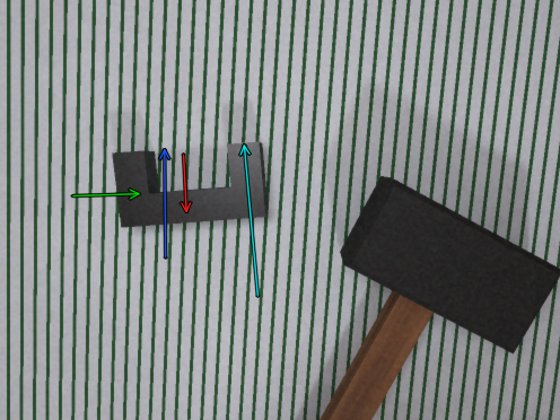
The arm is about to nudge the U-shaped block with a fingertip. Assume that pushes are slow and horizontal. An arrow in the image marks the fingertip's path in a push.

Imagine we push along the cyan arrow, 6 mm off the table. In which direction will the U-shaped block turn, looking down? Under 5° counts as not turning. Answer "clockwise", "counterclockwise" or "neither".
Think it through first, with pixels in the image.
The push goes from [257, 296] to [244, 145].
In the image, it goes mostly up.
The center of mass is at [194, 191].
The push's line passes right of the center of mass.
Pushing up, right of the center of mass, turns it counterclockwise.
Answer: counterclockwise
